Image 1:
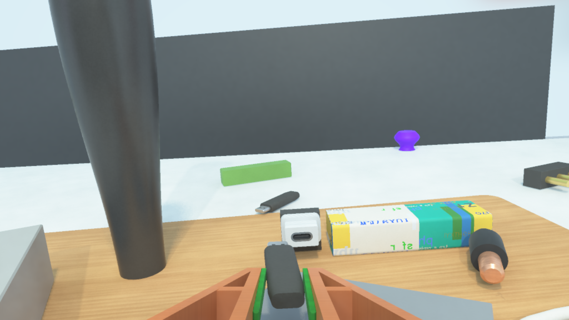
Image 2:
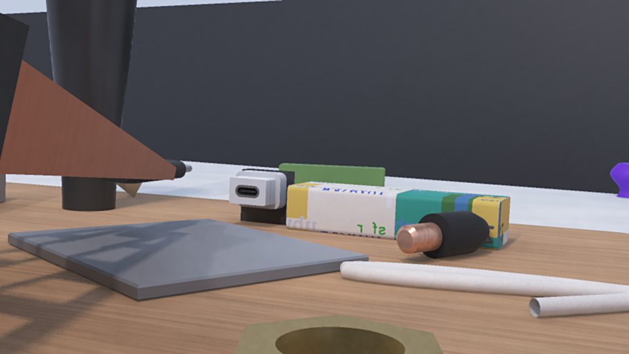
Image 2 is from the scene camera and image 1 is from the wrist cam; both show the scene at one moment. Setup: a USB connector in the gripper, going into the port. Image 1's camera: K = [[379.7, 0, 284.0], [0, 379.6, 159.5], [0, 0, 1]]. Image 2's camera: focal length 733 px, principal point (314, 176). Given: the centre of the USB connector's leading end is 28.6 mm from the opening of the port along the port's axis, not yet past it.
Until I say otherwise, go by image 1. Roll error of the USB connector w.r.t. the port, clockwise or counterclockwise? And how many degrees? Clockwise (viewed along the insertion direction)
Clockwise, 4 degrees

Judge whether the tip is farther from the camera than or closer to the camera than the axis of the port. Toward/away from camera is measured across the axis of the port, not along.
Closer

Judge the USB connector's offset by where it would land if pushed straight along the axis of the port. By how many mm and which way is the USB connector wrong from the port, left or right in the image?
11 mm left

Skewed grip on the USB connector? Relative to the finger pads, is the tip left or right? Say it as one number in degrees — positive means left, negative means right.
+5
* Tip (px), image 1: (277, 244)
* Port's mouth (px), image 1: (301, 236)
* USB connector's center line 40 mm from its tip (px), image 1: (287, 298)
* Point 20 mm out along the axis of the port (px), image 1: (303, 255)
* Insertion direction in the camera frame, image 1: [0.00, -0.20, 0.98]
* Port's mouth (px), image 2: (247, 191)
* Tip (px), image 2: (181, 167)
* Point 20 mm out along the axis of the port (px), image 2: (219, 195)
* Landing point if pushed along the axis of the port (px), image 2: (224, 164)
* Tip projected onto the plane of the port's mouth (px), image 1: (278, 218)
